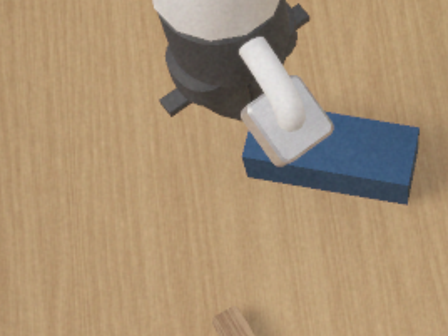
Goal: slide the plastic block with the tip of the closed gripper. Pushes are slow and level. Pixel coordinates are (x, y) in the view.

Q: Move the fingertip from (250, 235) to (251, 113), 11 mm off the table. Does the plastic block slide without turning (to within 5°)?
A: No.
